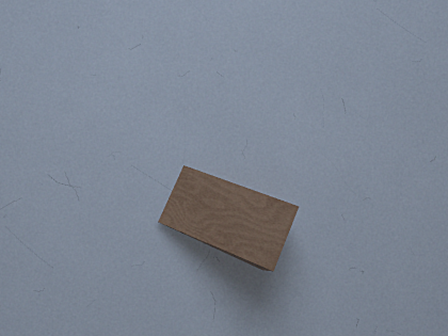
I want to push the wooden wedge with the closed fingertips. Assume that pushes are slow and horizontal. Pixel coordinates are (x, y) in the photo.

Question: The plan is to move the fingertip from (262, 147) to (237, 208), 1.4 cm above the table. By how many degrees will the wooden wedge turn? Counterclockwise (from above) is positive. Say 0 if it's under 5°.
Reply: 13
